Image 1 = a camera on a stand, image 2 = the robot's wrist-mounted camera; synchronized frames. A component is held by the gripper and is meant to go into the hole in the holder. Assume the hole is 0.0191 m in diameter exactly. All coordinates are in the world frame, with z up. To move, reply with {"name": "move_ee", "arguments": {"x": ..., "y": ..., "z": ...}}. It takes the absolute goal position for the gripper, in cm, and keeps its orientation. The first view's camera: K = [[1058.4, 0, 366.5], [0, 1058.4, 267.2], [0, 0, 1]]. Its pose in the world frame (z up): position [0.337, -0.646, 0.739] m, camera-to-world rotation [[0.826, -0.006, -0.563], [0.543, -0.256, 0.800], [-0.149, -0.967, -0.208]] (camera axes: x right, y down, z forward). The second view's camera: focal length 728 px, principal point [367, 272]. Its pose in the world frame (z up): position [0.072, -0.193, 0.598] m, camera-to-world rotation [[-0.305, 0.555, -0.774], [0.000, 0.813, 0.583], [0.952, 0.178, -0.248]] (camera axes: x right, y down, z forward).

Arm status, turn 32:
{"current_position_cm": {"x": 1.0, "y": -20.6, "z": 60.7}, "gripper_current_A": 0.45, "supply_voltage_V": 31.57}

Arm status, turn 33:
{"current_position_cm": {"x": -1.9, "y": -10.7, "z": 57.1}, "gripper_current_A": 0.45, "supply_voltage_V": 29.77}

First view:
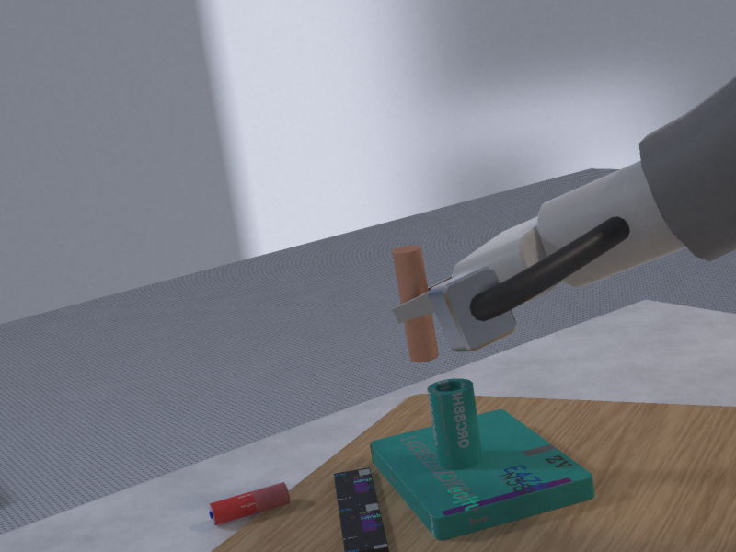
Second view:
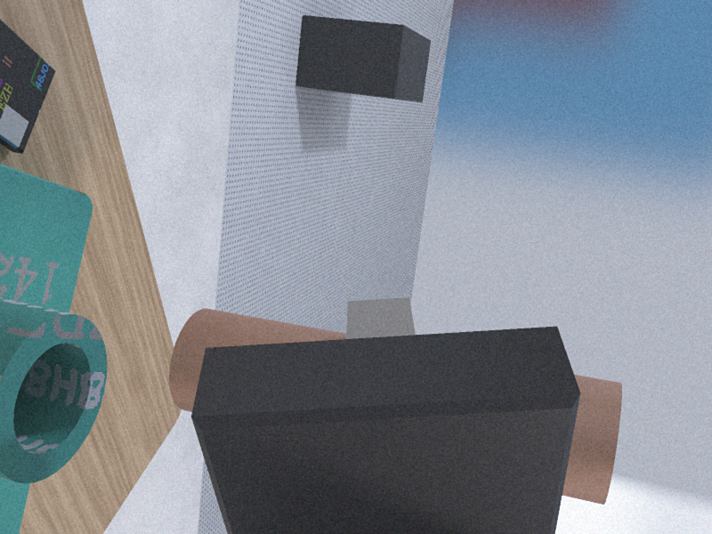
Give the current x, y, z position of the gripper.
{"x": -1.9, "y": -10.7, "z": 57.1}
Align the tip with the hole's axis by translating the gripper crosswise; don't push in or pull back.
{"name": "move_ee", "arguments": {"x": -0.4, "y": -10.6, "z": 57.1}}
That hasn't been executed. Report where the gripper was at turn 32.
{"x": 1.0, "y": -20.6, "z": 60.7}
